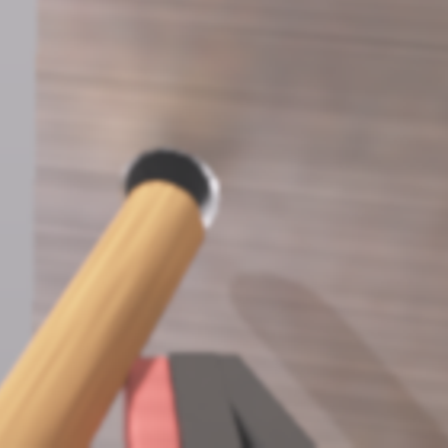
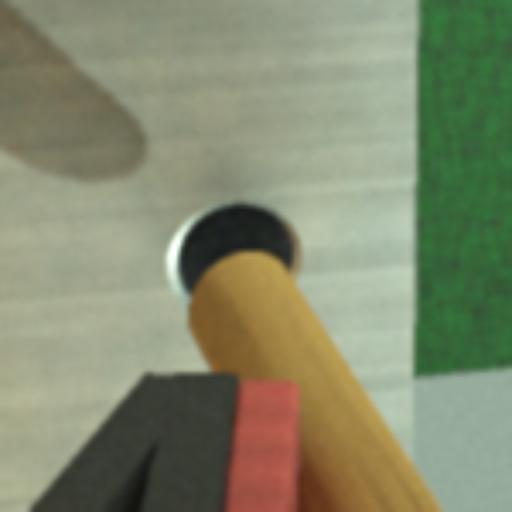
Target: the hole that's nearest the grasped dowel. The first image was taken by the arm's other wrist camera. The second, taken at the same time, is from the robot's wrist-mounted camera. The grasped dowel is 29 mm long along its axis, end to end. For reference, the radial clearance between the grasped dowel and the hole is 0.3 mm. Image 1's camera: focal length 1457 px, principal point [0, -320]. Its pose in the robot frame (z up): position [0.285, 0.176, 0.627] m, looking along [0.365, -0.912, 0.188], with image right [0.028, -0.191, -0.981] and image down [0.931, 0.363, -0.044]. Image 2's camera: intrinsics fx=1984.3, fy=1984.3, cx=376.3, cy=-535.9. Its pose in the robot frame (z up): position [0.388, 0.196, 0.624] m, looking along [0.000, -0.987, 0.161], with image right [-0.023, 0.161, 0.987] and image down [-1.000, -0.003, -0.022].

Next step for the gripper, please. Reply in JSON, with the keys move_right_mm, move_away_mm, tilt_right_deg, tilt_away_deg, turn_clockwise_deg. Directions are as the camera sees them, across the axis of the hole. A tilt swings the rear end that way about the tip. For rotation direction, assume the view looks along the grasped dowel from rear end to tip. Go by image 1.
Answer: {"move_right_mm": -0.1, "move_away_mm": 0.0, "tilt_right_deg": 13, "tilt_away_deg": -2, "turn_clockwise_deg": 0}
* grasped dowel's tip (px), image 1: [165, 221]
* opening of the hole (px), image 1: [168, 193]
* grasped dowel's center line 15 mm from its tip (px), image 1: [76, 366]
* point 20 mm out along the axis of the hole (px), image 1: [135, 399]
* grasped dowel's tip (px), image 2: [240, 304]
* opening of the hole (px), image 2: [235, 262]
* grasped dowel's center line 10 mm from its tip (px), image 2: [318, 435]
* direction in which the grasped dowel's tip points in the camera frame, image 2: [-0.39, -0.16, 0.91]
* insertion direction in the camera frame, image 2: [-0.16, -0.18, 0.97]
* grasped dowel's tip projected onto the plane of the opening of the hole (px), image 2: [233, 263]
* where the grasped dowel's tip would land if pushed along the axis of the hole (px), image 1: [169, 193]
